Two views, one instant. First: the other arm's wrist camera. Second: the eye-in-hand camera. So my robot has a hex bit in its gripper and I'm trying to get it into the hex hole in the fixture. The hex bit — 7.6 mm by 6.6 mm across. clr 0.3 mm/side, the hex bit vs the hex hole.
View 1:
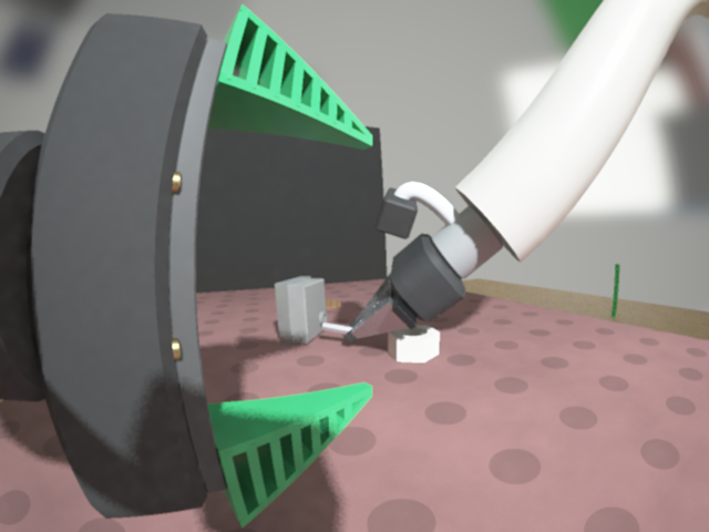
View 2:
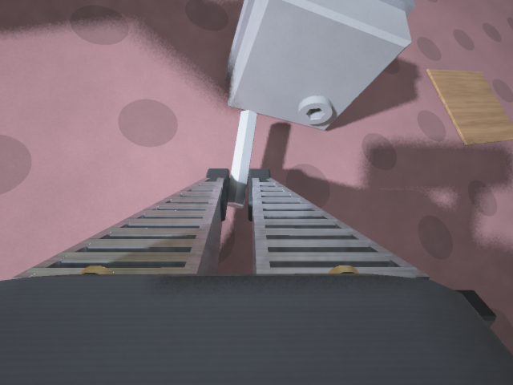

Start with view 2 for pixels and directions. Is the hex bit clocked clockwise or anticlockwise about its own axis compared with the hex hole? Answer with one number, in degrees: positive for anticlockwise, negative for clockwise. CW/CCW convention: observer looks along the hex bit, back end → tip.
16
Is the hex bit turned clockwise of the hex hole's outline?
No.
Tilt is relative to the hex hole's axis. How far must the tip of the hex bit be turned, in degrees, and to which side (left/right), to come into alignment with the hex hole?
5 degrees, left
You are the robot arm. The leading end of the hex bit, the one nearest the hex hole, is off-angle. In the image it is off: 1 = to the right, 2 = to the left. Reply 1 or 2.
1
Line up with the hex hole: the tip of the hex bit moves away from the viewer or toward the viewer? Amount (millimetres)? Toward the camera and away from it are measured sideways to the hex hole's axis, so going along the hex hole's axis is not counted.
away, 13.5 mm
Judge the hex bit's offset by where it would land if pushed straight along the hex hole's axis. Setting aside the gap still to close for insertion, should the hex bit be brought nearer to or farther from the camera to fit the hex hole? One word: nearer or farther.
farther
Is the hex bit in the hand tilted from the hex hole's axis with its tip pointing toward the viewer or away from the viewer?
toward
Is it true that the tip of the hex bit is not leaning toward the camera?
No
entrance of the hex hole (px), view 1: (325,318)
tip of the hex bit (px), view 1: (323,326)
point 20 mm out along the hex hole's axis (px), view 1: (342,319)
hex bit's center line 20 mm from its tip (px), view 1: (342,329)
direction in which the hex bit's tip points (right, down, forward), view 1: [-0.95, -0.10, 0.28]
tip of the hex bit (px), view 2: (249,114)
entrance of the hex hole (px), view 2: (315,114)
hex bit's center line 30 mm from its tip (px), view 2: (238,181)
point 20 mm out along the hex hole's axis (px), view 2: (316,151)
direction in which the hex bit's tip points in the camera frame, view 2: [0.13, -0.96, 0.27]
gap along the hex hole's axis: 10.2 mm
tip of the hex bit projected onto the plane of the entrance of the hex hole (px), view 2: (250,94)
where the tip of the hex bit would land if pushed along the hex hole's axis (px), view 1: (313,325)
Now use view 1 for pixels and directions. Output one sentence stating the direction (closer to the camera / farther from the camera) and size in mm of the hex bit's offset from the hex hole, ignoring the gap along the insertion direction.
The hex bit is 31.1 mm closer to the camera.
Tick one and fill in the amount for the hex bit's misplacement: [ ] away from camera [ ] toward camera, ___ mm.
Toward camera, 31.1 mm
